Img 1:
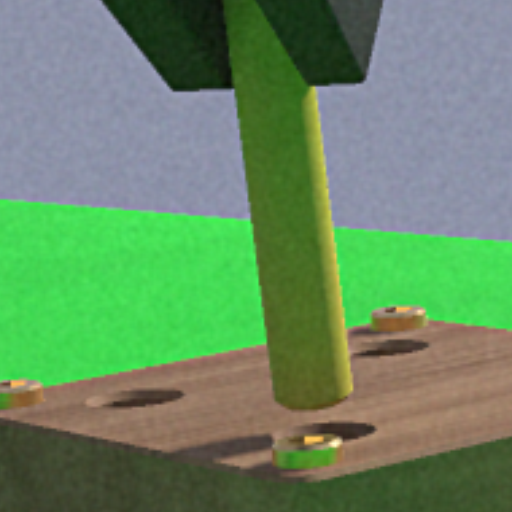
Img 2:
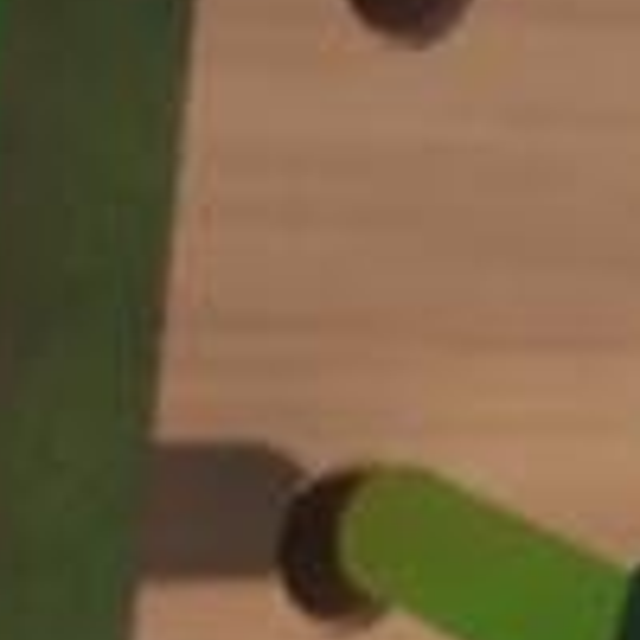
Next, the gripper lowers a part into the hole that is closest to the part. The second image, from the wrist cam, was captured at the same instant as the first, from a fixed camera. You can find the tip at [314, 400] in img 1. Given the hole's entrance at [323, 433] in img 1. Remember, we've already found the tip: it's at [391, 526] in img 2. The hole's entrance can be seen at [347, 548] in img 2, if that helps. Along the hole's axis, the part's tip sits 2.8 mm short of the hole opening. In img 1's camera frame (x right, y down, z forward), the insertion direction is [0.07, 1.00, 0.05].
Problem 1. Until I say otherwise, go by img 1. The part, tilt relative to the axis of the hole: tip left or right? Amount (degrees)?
Right, 3.0°
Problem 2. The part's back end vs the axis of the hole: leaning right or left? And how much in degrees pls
Left, 3.0°
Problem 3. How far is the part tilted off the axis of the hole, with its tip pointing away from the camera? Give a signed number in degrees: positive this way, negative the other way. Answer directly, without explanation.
7.8
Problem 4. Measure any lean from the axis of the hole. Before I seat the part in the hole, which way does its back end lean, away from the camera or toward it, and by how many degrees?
Toward the camera, by 7.8 degrees.
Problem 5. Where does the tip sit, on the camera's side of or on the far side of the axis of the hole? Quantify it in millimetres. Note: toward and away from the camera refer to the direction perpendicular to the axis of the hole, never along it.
Far side, 1.8 mm
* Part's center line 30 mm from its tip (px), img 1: [275, 91]
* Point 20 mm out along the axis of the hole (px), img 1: [307, 220]
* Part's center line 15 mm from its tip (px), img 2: [544, 607]
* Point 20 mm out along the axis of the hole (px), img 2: [592, 627]
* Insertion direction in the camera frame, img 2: [-0.70, -0.20, 0.69]
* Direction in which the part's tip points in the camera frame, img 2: [-0.60, -0.27, 0.75]
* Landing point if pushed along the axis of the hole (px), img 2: [358, 516]
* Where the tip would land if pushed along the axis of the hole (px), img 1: [316, 429]
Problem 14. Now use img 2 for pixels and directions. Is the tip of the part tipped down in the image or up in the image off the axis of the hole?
Up
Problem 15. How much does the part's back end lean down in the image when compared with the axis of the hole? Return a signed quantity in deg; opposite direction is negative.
6.2
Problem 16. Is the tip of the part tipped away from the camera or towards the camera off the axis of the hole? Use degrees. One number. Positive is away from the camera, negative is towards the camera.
5.5
